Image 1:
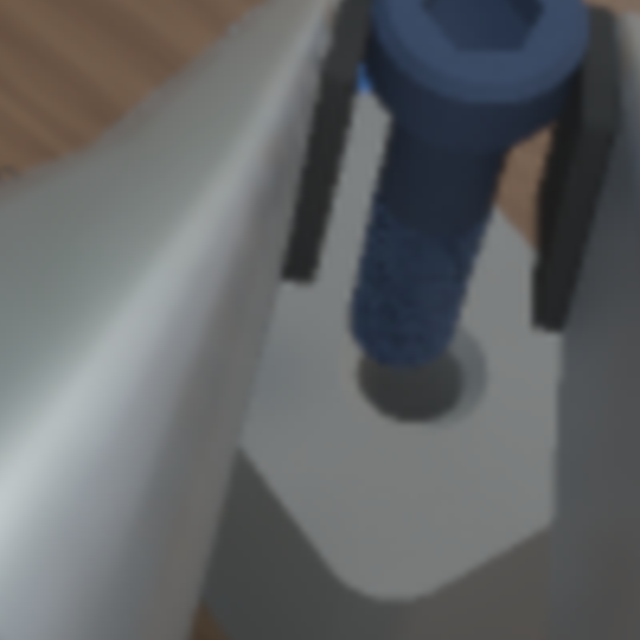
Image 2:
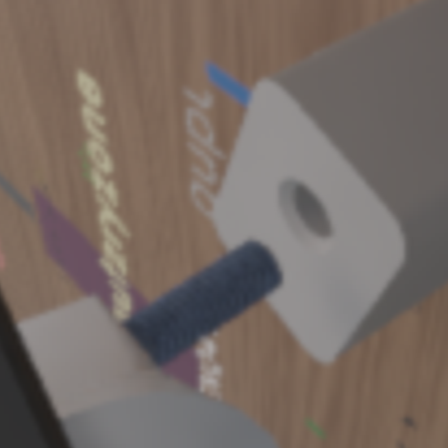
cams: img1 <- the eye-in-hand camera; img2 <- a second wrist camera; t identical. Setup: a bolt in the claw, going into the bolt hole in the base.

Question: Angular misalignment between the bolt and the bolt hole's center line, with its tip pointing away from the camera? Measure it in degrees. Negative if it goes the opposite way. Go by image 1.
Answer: 5.0
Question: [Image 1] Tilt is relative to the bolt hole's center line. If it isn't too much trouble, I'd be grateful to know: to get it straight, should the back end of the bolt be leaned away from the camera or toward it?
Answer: Away
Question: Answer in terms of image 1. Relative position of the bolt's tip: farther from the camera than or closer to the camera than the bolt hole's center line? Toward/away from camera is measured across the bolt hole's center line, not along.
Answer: Closer
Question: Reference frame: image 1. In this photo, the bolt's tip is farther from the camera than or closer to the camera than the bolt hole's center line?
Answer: Closer
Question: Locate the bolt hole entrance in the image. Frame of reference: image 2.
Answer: [305, 216]
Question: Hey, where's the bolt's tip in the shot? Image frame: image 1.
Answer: [400, 323]
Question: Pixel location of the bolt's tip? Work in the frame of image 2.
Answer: [263, 263]
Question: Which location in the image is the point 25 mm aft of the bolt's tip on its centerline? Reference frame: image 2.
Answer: [148, 340]
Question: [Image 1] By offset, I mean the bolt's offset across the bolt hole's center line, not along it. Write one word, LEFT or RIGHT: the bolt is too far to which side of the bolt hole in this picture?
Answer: LEFT
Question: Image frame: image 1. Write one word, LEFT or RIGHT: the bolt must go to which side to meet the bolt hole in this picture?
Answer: RIGHT
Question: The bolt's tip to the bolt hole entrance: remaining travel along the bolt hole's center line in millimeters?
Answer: 12.2 mm
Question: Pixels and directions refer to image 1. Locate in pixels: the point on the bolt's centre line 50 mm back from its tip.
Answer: [477, 27]
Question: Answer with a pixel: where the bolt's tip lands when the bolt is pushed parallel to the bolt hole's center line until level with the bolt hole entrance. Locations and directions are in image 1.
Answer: [384, 384]
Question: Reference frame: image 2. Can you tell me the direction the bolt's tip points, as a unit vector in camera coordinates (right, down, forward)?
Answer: [0.81, -0.51, 0.28]
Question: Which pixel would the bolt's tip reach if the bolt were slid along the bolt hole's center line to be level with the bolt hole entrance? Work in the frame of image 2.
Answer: [317, 231]
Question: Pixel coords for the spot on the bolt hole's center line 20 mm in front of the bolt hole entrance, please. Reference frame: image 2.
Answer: [213, 270]
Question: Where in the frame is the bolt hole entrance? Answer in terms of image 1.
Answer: [413, 368]
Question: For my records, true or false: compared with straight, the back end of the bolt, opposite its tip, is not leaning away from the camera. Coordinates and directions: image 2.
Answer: True
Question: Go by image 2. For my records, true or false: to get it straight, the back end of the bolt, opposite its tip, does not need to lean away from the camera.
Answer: False
